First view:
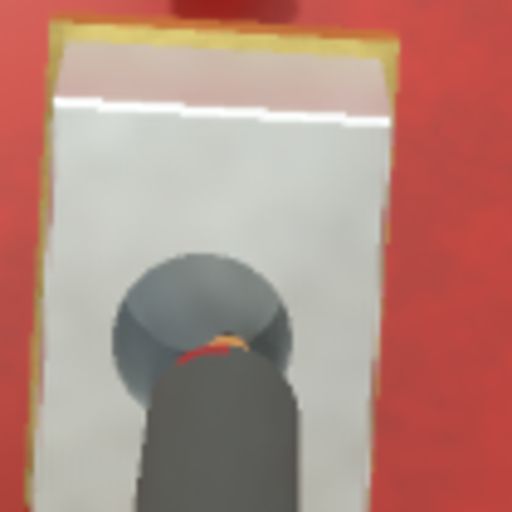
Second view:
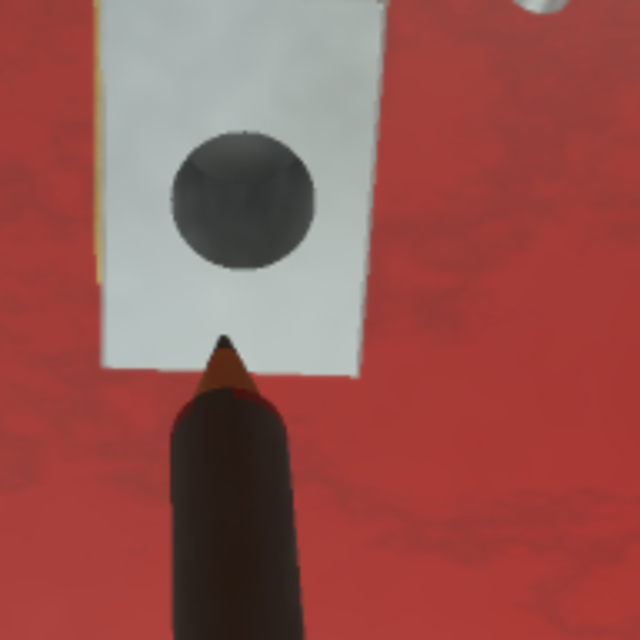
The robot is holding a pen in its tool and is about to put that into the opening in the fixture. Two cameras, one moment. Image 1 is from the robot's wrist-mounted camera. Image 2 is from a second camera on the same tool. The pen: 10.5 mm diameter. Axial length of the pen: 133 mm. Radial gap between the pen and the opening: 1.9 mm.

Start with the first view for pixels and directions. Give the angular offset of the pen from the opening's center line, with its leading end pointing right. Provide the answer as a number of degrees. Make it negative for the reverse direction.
1.2
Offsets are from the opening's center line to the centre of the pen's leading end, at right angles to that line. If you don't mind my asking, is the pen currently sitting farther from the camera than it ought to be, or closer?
closer
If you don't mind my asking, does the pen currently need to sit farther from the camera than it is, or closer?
farther
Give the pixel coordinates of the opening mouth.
[202, 341]
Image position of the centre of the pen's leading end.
[228, 337]
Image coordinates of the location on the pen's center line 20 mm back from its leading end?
[222, 424]
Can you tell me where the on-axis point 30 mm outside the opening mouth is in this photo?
[198, 467]
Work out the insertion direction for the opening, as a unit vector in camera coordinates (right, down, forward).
[0.02, -0.09, 1.00]
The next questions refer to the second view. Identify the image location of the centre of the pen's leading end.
[223, 339]
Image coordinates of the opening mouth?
[243, 202]
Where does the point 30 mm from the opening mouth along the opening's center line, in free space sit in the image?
[246, 348]
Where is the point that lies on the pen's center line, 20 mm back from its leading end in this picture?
[229, 446]
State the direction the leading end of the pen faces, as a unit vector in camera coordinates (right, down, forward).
[-0.05, -0.66, 0.75]
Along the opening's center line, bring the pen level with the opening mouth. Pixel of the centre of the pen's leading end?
[223, 256]
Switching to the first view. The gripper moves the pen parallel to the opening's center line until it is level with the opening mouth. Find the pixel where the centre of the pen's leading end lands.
[228, 272]
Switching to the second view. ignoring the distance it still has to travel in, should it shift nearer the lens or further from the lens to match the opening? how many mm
nearer the lens, 5.7 mm
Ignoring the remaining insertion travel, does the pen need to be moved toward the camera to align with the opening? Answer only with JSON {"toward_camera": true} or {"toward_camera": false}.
{"toward_camera": true}
